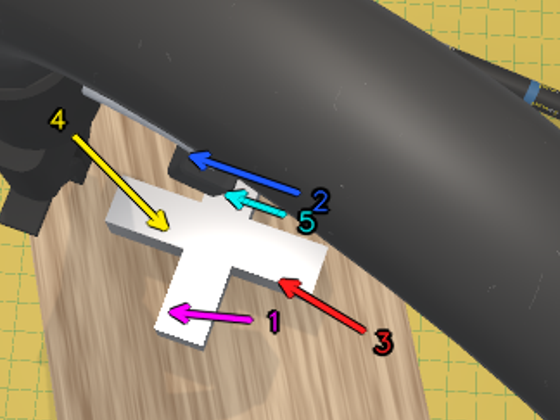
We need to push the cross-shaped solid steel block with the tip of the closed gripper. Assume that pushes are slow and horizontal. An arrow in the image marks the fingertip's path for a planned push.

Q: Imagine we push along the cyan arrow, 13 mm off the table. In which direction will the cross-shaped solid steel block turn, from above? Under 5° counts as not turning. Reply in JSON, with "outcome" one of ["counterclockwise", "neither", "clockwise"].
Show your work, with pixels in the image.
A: The push goes from (283, 214) to (228, 195).
In the image, it goes mostly left.
The center of mass is at (216, 239).
The push's line passes above the center of mass.
Pushing left, above the center of mass, turns it counterclockwise.
Answer: {"outcome": "counterclockwise"}
